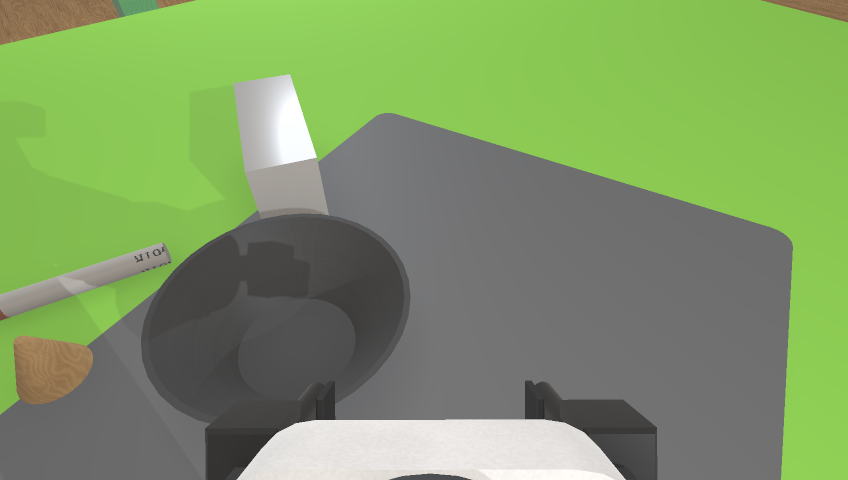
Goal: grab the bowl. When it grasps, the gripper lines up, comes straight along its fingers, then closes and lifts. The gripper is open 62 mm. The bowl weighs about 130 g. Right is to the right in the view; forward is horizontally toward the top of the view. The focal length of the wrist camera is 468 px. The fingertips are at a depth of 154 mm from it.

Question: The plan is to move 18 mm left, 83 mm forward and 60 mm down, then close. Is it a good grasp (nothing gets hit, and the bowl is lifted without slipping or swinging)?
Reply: No
